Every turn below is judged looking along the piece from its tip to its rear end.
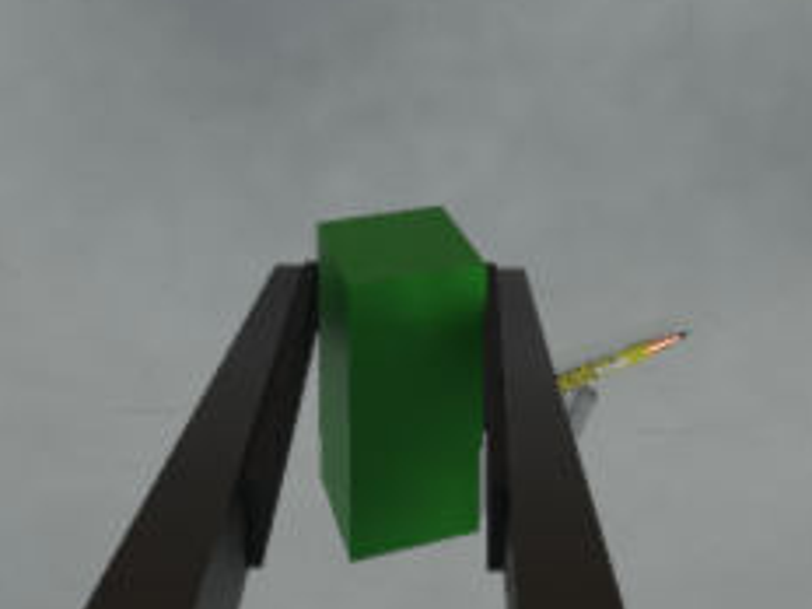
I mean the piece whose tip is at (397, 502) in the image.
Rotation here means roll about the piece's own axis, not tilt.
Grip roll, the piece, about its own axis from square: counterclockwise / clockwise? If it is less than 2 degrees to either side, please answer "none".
clockwise
